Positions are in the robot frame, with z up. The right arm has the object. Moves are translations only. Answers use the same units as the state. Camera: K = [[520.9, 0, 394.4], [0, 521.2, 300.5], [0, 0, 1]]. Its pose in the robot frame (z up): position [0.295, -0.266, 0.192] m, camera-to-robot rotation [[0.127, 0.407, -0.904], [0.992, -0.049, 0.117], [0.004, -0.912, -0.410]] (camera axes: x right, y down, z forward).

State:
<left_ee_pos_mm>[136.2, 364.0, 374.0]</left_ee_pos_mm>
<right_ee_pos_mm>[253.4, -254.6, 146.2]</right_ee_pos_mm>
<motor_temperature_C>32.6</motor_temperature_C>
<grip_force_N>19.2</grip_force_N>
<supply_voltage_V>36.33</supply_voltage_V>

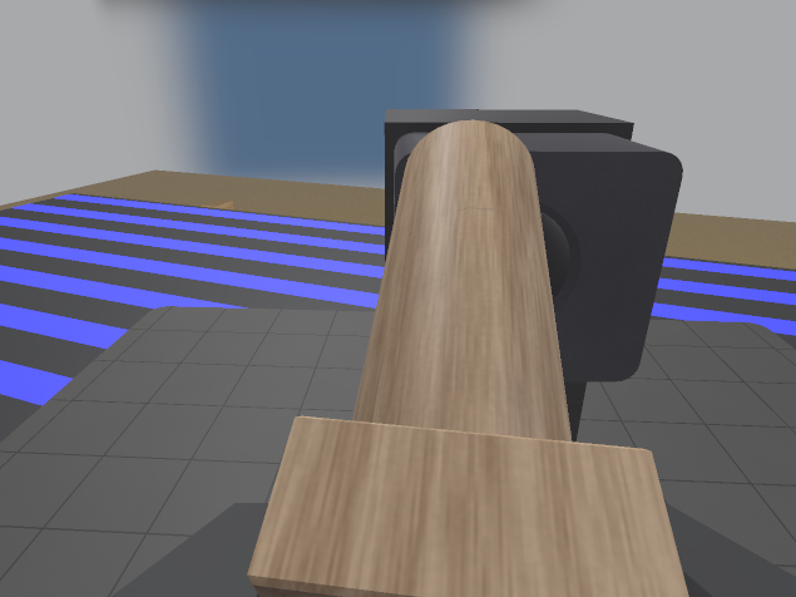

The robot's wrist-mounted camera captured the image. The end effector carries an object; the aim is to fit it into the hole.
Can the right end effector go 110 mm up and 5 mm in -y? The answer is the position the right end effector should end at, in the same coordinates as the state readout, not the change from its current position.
[253.4, -259.6, 256.2]
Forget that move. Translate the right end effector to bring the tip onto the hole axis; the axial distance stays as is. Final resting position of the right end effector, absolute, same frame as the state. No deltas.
[255.0, -241.8, 123.2]
